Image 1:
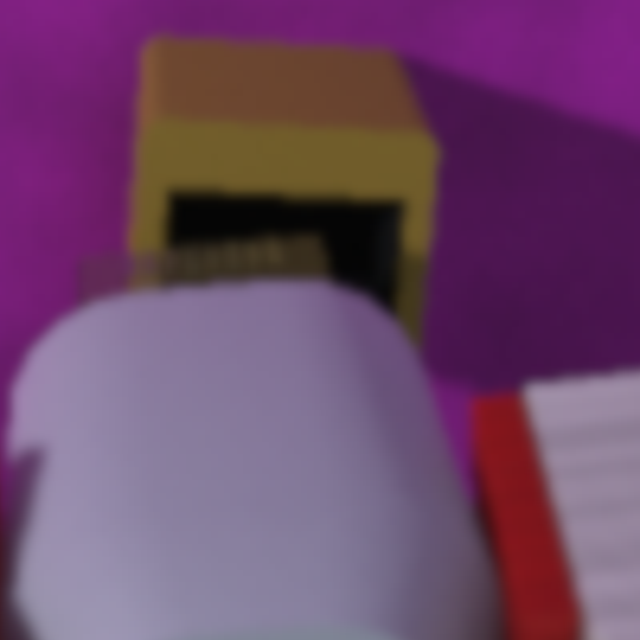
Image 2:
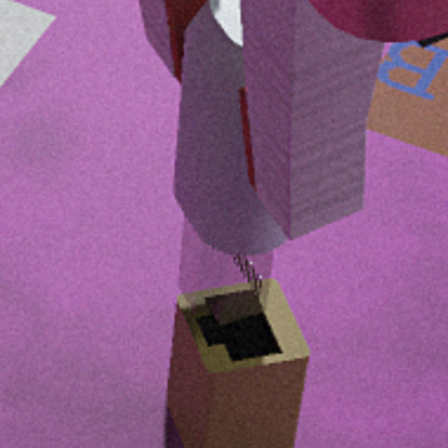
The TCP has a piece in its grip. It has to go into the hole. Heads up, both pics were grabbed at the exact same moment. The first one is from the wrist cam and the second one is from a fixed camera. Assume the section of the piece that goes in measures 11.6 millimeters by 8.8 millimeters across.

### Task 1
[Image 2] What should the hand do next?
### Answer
Twist the piece 8° clockwise, as seen from its back end. Move the piece 3.1 mm right and 2.8 mm closer to the camera. Then push it straight in.
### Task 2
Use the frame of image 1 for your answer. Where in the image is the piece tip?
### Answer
(204, 307)
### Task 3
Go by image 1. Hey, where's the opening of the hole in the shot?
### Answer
(281, 259)
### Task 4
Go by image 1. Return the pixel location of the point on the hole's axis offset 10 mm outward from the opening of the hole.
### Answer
(292, 318)
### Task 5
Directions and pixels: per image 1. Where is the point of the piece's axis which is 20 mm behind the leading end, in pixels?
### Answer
(224, 455)
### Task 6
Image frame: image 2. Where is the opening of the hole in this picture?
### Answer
(242, 324)
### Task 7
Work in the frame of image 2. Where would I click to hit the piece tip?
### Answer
(223, 288)
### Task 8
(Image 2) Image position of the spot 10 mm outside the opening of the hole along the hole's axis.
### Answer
(250, 271)
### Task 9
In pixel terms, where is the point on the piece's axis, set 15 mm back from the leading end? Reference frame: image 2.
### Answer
(232, 208)
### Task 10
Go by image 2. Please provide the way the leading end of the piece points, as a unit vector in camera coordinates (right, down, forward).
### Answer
[0.00, 0.64, 0.77]
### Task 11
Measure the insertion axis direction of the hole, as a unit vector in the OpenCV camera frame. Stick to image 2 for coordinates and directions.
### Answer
[-0.01, 0.66, 0.75]
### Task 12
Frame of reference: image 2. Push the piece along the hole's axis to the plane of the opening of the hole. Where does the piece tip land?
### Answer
(221, 306)
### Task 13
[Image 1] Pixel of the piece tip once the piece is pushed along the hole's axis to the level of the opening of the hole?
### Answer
(202, 287)
